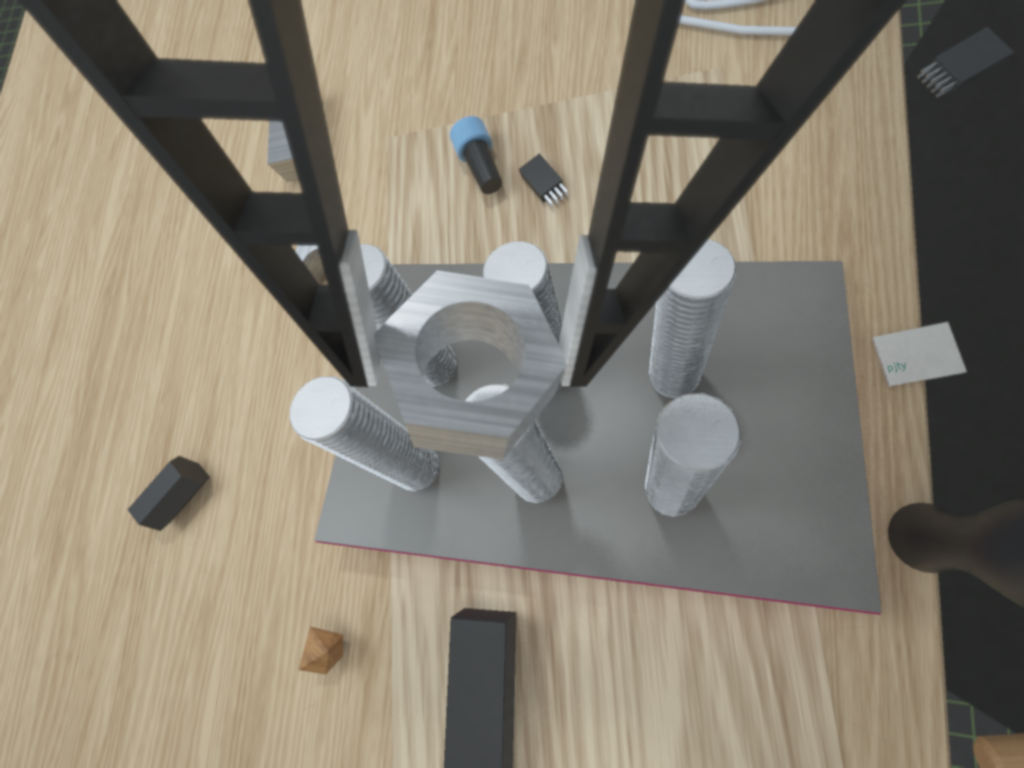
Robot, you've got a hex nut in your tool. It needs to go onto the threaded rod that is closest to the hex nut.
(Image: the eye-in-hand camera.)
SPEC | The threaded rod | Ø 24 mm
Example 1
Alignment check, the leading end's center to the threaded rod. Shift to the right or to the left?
Left
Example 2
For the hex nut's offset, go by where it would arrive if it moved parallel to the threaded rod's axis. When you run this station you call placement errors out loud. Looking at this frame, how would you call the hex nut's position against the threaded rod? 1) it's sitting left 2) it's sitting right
2
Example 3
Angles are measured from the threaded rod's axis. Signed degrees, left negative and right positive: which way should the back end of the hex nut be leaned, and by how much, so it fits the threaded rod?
-16°
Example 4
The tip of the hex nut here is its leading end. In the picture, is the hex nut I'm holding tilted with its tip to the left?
Yes
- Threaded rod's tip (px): x=492, y=417
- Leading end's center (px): x=470, y=382
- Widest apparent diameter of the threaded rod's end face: 69 px
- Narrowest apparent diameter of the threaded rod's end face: 64 px
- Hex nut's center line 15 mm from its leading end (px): x=470, y=359
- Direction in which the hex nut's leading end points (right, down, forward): [-0.07, 0.37, 0.93]
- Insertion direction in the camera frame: [0.20, 0.37, 0.91]
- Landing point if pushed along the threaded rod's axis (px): x=495, y=417
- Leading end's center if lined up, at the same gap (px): x=467, y=383
